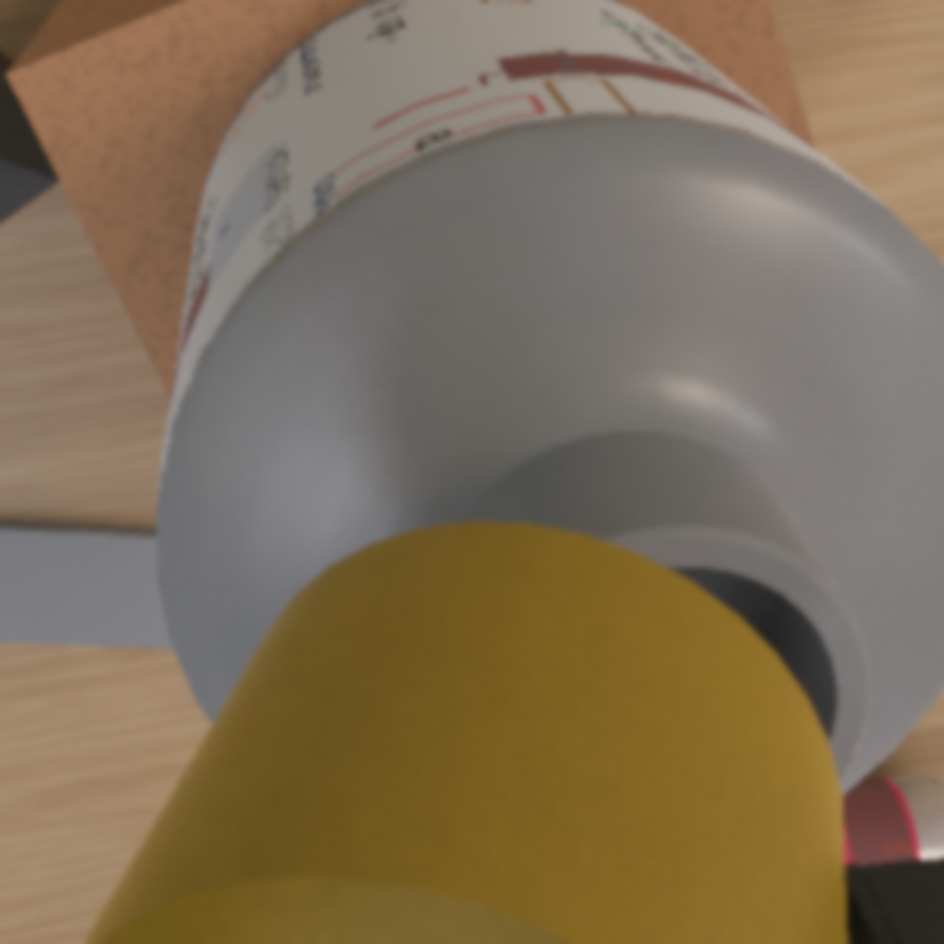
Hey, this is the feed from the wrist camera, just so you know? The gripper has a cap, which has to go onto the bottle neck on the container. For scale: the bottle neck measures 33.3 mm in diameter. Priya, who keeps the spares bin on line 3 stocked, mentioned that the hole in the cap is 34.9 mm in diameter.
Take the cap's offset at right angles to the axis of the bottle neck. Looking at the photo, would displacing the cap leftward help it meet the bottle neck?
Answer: No
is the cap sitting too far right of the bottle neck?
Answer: no
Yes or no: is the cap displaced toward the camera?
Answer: Yes
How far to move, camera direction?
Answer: 11.1 mm away from the camera.
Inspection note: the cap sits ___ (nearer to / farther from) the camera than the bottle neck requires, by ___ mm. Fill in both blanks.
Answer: Nearer to, 11.1 mm
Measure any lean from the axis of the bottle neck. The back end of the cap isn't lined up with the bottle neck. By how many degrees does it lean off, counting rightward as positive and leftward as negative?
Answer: -19°
